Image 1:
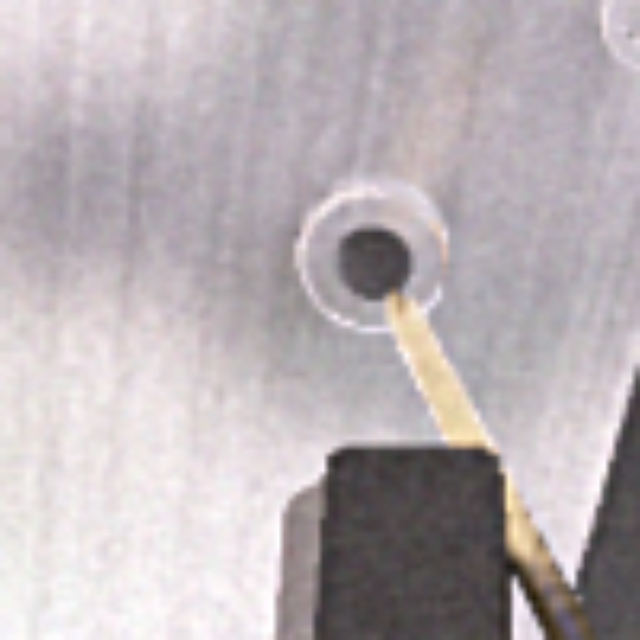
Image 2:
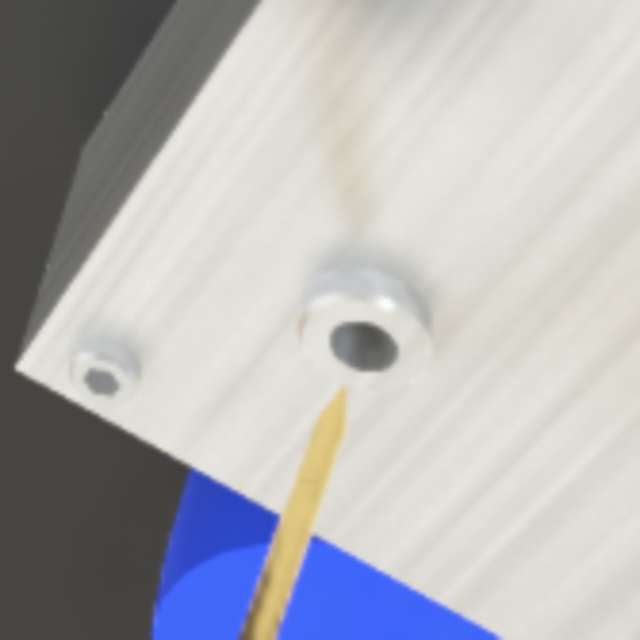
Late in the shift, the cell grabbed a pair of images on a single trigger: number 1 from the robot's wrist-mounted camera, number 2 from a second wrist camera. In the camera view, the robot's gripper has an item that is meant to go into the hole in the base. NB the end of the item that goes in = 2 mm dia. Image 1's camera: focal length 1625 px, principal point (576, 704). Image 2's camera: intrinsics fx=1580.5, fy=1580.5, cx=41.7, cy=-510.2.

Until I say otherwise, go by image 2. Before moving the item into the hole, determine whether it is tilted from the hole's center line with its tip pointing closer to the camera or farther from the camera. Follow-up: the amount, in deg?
1° farther
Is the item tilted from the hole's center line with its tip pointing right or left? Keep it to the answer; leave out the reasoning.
Right
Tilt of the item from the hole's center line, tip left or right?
Right
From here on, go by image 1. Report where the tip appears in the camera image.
(392, 293)
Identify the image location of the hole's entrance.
(373, 263)
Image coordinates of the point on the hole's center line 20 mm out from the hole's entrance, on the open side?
(371, 418)
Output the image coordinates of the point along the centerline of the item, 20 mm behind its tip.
(472, 448)
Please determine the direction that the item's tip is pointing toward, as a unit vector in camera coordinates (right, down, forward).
[-0.29, -0.58, 0.76]
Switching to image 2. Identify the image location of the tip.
(344, 387)
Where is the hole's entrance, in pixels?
(363, 346)
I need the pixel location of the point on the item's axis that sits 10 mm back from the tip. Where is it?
(298, 518)
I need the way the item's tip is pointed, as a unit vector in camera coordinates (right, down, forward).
[0.44, -0.33, 0.84]
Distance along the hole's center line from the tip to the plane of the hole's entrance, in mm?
3.8 mm
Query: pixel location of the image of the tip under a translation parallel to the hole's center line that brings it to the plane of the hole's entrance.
(349, 338)
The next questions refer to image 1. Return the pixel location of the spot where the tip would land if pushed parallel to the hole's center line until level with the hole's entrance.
(392, 267)
